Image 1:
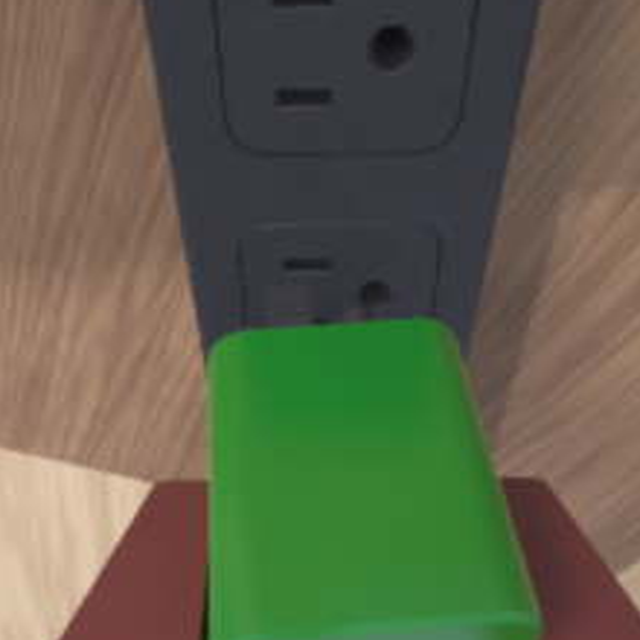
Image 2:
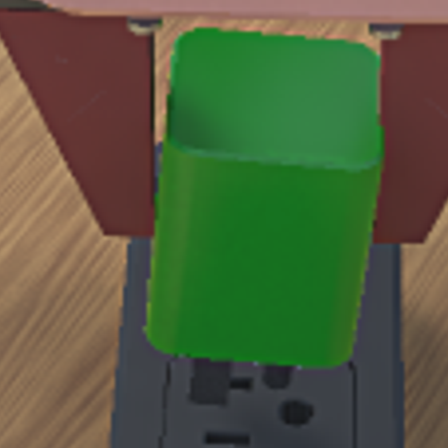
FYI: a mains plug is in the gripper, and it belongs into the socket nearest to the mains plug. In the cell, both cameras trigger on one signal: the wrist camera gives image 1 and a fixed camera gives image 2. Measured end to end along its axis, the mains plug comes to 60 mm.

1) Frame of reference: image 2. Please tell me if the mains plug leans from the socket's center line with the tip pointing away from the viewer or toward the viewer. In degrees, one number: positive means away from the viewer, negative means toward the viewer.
-1

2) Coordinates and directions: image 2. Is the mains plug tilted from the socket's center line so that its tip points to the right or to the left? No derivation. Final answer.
left

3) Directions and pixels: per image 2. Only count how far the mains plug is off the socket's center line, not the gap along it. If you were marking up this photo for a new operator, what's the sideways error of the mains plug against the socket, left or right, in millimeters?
Left, 3.3 mm
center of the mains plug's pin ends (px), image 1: (319, 318)
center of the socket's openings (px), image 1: (339, 296)
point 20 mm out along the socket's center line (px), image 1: (342, 387)
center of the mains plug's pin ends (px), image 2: (240, 378)
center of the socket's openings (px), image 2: (260, 410)
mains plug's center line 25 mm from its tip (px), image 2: (254, 265)
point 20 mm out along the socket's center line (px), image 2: (261, 323)
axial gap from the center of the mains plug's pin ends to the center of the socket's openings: 6.2 mm
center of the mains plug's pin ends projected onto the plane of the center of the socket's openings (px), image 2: (240, 405)
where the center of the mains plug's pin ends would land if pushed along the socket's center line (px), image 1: (318, 291)

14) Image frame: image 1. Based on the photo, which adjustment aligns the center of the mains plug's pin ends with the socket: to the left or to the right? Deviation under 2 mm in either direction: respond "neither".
right

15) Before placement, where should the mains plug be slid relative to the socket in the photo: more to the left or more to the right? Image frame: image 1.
It should be slid more to the right.

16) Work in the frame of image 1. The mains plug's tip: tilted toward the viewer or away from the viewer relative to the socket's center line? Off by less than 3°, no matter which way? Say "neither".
neither
